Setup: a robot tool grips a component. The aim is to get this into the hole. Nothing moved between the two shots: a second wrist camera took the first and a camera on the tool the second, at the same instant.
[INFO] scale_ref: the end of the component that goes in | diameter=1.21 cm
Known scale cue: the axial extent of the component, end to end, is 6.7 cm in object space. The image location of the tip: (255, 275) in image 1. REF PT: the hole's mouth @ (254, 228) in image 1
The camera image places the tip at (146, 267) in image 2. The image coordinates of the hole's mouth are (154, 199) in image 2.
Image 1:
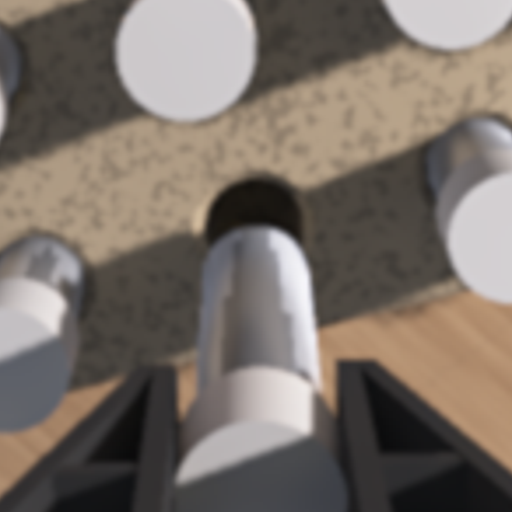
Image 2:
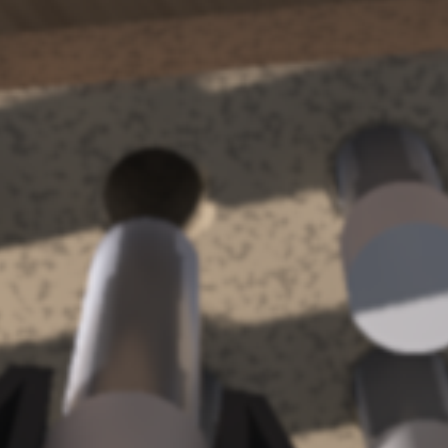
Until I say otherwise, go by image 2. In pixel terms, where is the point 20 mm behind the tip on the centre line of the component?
(140, 330)

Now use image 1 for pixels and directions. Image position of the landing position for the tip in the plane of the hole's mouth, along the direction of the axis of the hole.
(253, 228)

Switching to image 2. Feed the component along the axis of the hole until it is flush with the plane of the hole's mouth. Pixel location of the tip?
(154, 199)

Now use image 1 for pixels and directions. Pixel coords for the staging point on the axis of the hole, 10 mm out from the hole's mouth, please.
(254, 247)

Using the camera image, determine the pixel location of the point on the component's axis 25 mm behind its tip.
(256, 343)

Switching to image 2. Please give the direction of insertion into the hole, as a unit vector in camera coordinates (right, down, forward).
[0.00, -0.29, 0.96]

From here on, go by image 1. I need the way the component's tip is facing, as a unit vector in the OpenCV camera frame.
[0.04, -0.30, 0.95]

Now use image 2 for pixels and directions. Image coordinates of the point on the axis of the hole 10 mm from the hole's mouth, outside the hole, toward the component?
(151, 225)

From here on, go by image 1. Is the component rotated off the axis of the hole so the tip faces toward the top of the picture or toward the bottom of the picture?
up

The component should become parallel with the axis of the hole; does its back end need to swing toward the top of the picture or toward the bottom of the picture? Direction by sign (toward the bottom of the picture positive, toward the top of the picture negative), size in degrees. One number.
-2

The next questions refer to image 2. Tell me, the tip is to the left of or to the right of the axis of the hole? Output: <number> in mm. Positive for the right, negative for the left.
0.0

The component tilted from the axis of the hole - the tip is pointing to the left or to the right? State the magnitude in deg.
0°

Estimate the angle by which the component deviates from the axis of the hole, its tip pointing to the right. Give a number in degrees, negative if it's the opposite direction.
0
